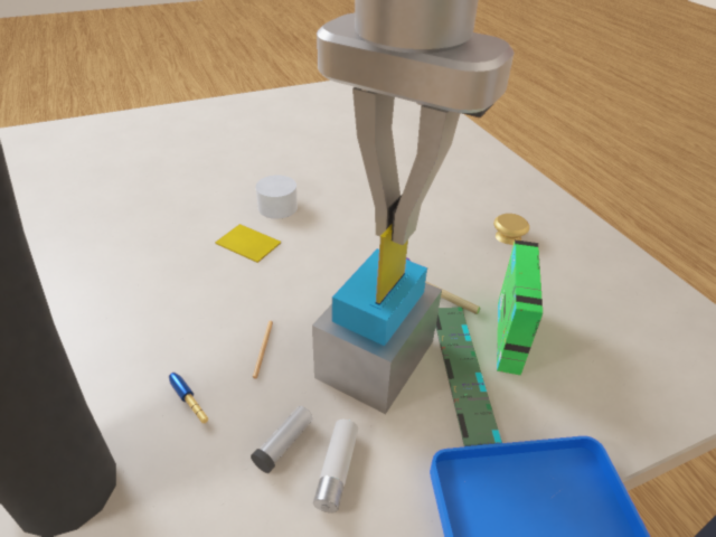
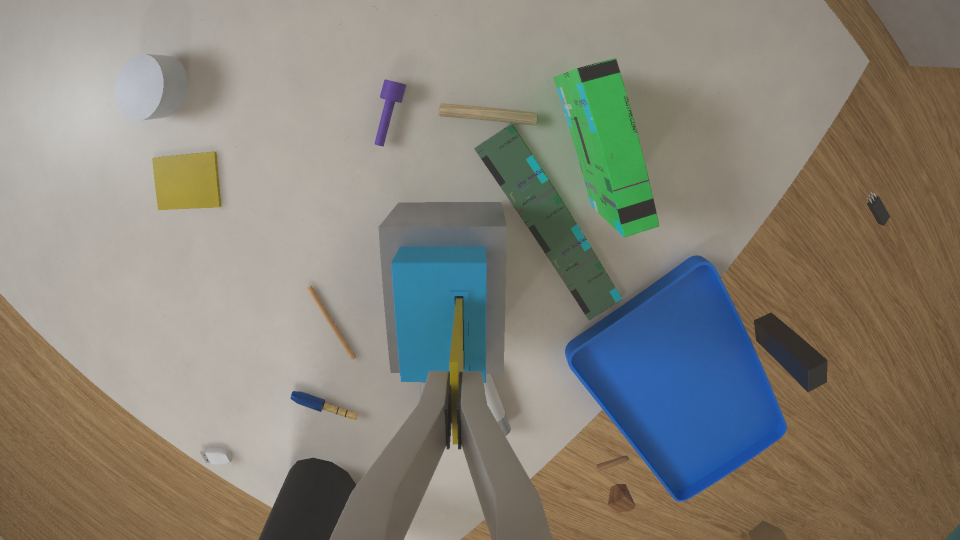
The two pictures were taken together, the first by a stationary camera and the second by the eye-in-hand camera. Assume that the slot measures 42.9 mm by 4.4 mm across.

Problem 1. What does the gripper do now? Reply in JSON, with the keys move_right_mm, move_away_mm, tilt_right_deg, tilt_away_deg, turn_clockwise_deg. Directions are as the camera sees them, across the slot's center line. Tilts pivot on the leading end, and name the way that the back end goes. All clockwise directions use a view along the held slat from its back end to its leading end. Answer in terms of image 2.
{"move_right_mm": -0.2, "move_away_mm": -0.1, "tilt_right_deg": 0, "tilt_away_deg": 0, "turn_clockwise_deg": 0}
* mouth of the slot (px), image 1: (390, 287)
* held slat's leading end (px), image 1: (390, 286)
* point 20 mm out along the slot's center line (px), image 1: (392, 267)
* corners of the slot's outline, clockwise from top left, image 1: (400, 271), (405, 273), (379, 305), (374, 303)
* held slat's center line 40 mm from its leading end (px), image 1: (394, 245)
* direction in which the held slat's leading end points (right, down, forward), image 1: [-0.02, 0.75, 0.66]
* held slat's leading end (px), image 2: (459, 335)
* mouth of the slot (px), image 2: (459, 334)
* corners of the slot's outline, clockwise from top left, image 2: (454, 296), (463, 296), (464, 369), (456, 369)
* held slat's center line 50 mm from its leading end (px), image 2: (456, 390)
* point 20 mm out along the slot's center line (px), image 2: (458, 353)
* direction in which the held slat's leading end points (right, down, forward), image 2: [-0.01, -0.34, 0.94]
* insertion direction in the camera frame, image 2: [0.00, -0.34, 0.94]
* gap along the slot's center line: 1.4 mm
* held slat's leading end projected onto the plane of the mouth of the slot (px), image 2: (459, 334)
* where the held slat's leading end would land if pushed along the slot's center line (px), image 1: (390, 287)
